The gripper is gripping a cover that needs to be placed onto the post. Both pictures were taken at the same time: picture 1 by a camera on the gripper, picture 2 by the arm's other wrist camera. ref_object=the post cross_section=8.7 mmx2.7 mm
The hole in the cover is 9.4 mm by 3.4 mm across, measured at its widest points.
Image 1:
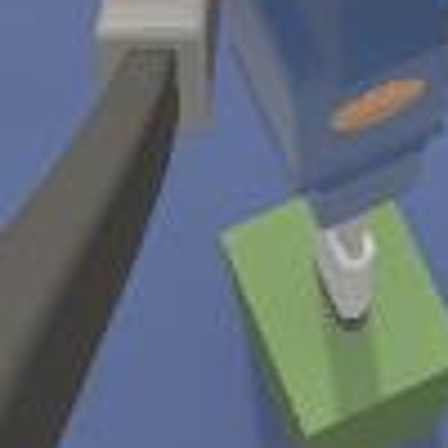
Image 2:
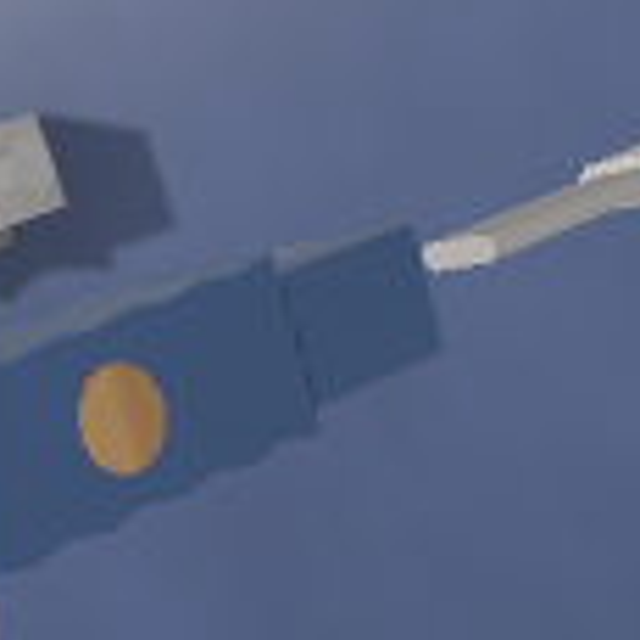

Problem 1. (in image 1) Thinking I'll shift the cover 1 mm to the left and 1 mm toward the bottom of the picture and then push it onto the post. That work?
No. That move goes the wrong way. Move the cover 1 mm to the right and 1 mm toward the bottom of the picture. Then guide it straight on.
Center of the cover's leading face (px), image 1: [336, 134]
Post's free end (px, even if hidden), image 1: [345, 175]
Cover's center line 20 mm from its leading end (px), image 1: [336, 76]
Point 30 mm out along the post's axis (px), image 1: [347, 94]
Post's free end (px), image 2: [458, 253]
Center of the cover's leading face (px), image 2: [356, 299]
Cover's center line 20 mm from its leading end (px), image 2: [199, 365]
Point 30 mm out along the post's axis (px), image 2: [230, 348]
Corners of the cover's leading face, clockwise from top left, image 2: [271, 249], [413, 222], [448, 353], [304, 370]
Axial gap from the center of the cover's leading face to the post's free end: 13 mm
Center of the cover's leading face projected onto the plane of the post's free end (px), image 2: [449, 260]
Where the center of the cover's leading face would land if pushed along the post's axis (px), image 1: [336, 166]
